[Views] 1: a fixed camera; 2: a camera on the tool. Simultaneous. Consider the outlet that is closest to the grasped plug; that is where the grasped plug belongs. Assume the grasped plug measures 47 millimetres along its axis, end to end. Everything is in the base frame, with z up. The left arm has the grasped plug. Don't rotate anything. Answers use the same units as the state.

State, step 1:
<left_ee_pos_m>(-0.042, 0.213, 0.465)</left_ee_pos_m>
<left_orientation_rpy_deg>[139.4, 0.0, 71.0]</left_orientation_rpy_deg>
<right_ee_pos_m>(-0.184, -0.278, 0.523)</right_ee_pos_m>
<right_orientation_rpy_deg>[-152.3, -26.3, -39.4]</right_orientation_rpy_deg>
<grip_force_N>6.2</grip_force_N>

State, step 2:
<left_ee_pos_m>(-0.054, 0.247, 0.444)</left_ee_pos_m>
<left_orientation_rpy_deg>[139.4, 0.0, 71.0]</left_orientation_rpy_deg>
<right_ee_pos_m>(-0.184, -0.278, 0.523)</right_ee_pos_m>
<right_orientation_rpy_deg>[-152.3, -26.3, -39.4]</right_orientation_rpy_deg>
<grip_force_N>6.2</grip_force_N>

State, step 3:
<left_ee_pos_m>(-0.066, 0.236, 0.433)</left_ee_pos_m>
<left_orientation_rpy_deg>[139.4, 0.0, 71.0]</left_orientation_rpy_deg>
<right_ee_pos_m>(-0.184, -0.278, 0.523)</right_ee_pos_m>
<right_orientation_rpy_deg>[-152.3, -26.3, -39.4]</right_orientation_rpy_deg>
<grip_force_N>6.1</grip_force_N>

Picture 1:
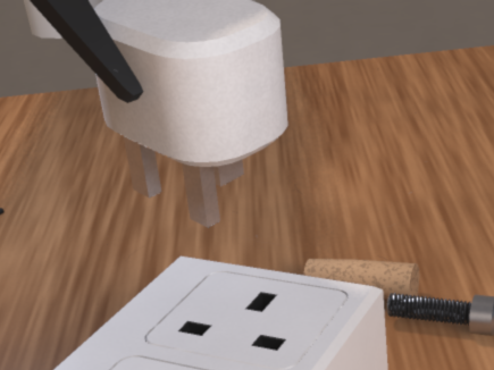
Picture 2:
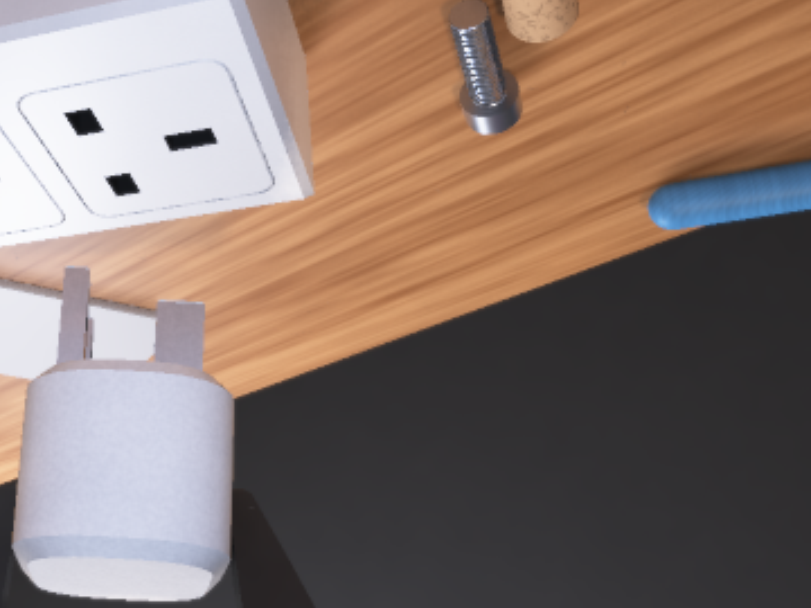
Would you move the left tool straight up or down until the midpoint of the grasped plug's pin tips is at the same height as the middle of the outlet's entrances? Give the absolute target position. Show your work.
Now at (-0.066, 0.236, 0.433)
Move by (0.000, 0.000, -0.036)
x: -0.066 + 0.000 = -0.066
y: 0.236 + 0.000 = 0.236
z: 0.433 - 0.036 = 0.397
Answer: (-0.066, 0.236, 0.397)
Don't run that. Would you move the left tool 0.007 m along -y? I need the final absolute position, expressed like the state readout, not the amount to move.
(-0.066, 0.229, 0.433)
